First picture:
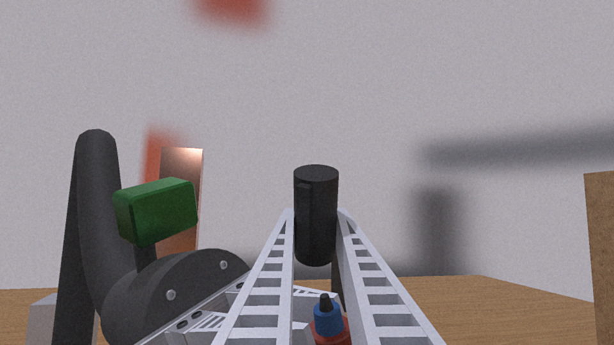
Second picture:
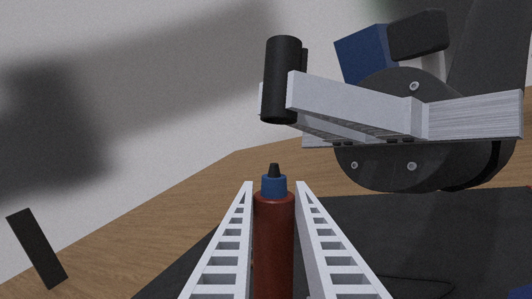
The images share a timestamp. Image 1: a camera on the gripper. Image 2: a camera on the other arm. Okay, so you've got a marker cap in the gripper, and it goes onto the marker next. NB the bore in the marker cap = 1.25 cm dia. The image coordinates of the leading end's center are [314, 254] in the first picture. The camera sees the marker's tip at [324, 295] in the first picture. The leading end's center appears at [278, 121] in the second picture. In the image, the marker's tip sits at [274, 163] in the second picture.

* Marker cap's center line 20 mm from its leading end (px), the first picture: [315, 205]
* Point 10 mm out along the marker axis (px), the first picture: [320, 271]
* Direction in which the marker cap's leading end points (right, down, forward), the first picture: [0.00, 0.92, 0.38]
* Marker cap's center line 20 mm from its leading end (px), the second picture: [282, 73]
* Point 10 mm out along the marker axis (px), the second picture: [274, 139]
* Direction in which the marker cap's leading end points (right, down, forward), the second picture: [-0.08, 0.99, -0.09]
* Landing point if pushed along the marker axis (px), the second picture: [278, 163]
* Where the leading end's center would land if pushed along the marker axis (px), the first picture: [322, 297]
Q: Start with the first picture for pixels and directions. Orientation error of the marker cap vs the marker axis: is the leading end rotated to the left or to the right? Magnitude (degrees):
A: 9° left
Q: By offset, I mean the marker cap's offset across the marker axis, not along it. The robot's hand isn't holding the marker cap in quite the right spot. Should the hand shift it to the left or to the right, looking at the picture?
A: It should shift it to the right.
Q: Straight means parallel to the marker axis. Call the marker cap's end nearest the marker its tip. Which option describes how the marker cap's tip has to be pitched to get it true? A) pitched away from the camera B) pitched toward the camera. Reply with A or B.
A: B
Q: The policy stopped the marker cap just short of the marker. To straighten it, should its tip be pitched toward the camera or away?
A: Its tip should be pitched toward the camera.
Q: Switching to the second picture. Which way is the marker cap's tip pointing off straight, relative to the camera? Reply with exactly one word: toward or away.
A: toward
